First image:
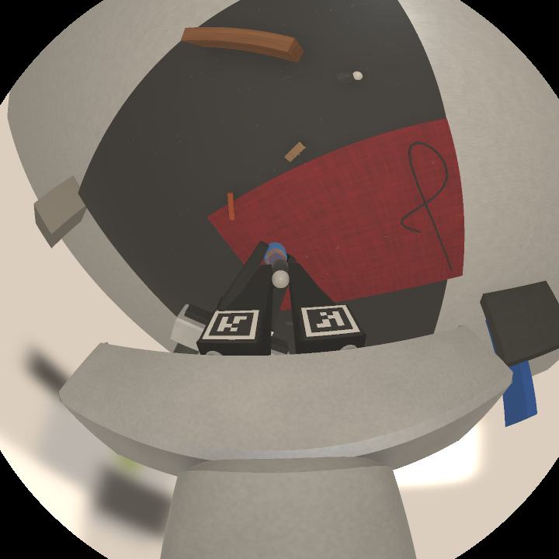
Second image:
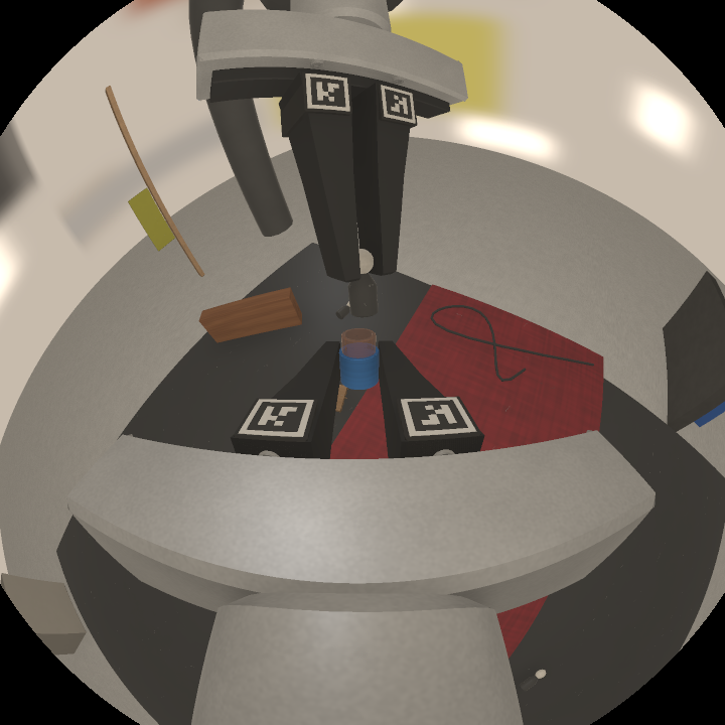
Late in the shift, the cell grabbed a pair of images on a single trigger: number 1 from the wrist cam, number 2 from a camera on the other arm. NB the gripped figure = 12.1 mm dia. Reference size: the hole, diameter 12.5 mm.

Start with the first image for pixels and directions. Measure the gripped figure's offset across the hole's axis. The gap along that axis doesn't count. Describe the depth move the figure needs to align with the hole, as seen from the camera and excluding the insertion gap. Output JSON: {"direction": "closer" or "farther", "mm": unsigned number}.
{"direction": "closer", "mm": 1.8}
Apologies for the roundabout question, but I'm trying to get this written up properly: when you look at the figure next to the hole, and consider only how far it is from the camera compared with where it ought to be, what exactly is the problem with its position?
It's too far from the camera
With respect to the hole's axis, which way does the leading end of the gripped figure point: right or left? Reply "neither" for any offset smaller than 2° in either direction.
Right
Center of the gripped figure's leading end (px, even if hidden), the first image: (280, 267)
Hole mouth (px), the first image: (276, 261)
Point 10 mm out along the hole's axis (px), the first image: (276, 265)
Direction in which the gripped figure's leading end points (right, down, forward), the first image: [-0.01, -0.38, 0.93]
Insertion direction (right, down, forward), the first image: [-0.08, -0.38, 0.92]
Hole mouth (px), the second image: (358, 334)
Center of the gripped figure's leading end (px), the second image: (364, 312)
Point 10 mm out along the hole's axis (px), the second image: (357, 312)
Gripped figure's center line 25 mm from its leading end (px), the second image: (359, 255)
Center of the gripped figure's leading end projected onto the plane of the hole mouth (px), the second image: (364, 334)
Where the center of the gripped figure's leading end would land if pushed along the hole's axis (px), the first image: (279, 262)
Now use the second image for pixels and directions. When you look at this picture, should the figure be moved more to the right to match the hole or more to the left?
left
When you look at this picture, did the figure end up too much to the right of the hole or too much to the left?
right
